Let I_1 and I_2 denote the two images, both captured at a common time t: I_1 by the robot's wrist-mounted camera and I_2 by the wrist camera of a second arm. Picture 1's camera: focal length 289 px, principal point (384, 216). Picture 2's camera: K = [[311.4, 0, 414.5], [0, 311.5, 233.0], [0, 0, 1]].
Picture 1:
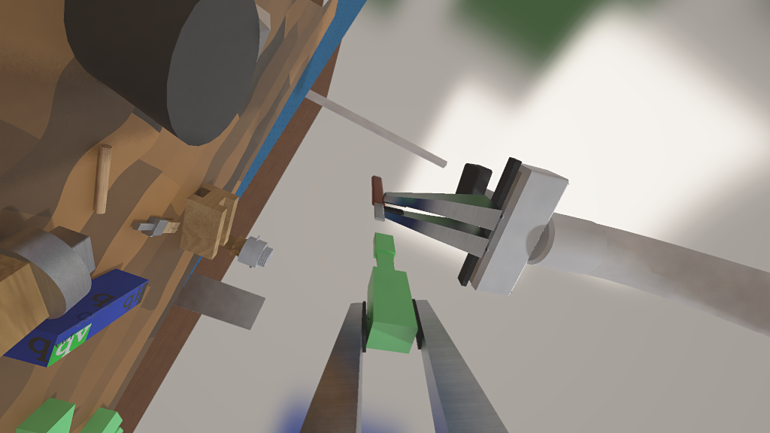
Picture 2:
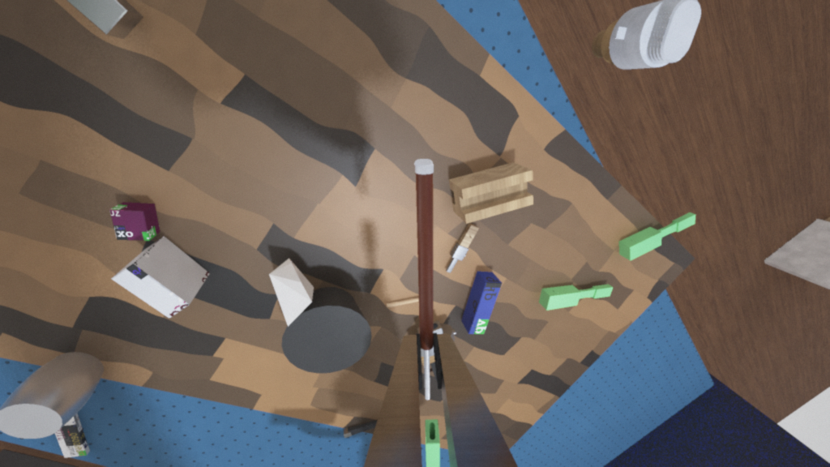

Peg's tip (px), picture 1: (379, 219)
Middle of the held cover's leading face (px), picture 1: (383, 238)
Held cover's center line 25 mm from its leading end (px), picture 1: (384, 257)
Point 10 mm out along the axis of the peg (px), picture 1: (380, 225)
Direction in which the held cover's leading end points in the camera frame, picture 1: [-0.05, -0.40, 0.91]
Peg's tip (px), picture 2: (427, 392)
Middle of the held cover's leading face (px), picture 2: (432, 430)
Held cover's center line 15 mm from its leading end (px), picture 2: (432, 449)
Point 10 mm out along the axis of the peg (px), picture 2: (427, 406)
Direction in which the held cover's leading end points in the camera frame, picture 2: [-0.03, -0.91, -0.40]
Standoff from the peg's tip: 25.1 mm
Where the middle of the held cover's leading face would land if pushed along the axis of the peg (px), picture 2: (432, 396)
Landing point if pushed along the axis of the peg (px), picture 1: (381, 222)

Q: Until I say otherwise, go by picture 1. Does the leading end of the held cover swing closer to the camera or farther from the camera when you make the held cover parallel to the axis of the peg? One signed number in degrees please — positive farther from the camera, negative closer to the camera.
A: 0

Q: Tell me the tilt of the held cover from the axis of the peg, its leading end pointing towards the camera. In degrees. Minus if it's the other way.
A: 0

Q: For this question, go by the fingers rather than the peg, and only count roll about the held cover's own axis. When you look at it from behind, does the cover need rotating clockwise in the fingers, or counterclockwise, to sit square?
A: counterclockwise

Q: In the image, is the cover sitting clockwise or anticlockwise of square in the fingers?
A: clockwise

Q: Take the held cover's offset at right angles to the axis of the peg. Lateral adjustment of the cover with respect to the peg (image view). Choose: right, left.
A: Left

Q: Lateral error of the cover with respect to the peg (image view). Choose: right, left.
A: Right

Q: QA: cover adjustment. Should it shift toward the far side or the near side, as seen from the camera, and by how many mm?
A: Near side, 2.7 mm

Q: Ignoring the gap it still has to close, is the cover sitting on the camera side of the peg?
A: No

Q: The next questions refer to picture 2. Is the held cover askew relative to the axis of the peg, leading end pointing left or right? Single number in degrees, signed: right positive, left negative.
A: 0

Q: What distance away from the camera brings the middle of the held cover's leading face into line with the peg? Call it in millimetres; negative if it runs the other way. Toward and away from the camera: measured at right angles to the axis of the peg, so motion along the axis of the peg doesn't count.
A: +2.0

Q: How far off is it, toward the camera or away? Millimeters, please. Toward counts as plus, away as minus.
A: +2.0 mm
